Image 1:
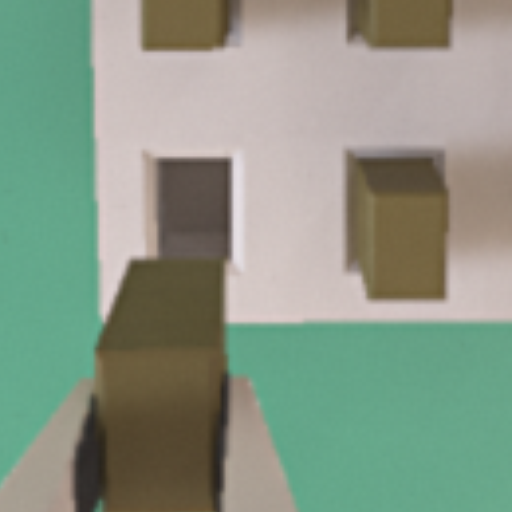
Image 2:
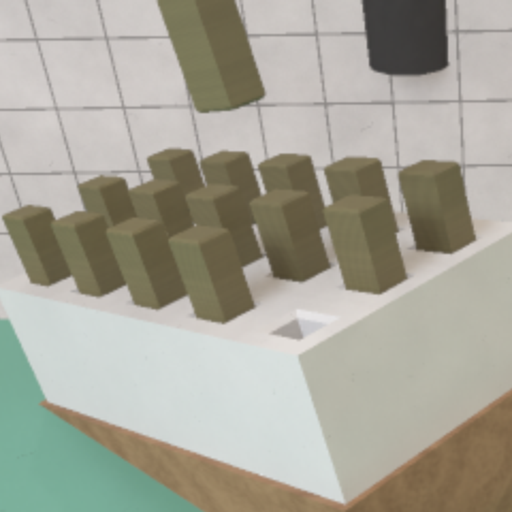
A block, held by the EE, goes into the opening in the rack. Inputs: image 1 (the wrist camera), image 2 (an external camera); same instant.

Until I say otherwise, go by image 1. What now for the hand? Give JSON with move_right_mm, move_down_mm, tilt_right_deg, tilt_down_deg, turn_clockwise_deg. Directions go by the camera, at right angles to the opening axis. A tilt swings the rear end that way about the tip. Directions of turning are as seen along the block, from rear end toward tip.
{"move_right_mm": -0.7, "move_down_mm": -0.5, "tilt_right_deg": 0, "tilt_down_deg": 3, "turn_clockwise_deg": 0}

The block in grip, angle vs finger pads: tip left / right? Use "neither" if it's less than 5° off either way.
neither

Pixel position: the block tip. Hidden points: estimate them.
[179, 322]

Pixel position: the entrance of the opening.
[193, 212]

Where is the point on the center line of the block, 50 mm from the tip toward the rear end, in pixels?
[159, 428]

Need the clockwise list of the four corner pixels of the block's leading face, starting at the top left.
[137, 264], [218, 262], [220, 380], [141, 381]

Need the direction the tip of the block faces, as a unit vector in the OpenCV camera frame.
[-0.01, -0.28, 0.96]

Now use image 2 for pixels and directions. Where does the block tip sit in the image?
[232, 106]

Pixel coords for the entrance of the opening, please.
[297, 324]

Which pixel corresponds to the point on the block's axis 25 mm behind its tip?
[200, 14]

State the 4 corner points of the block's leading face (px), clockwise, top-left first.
[201, 113], [230, 102], [262, 98], [233, 110]

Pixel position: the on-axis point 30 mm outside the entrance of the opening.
[269, 234]

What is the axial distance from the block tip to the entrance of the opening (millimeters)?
68.2 mm

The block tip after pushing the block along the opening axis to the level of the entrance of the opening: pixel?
[300, 323]

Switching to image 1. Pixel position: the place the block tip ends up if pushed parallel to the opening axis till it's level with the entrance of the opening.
[198, 215]
